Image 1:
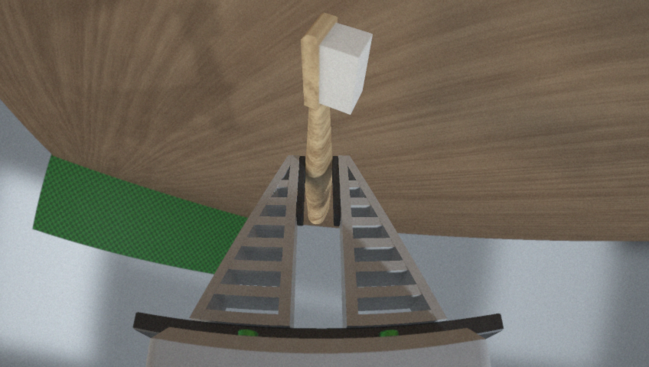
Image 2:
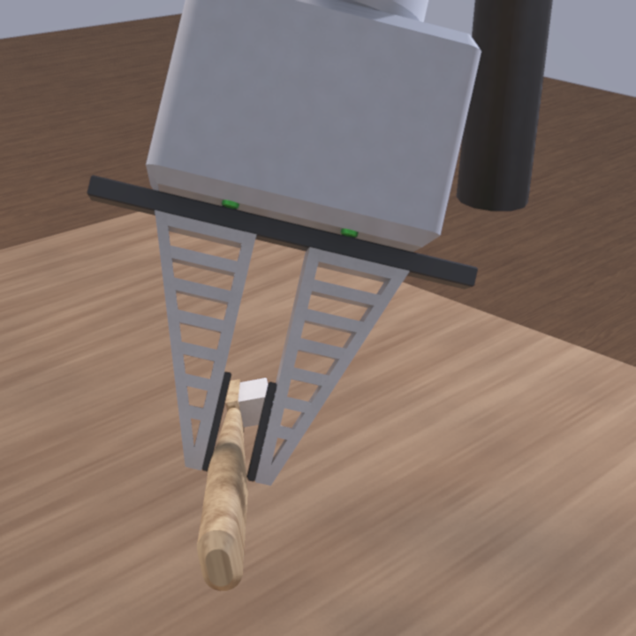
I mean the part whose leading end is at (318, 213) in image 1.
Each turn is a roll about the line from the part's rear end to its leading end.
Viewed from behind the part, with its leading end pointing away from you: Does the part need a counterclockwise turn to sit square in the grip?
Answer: Yes
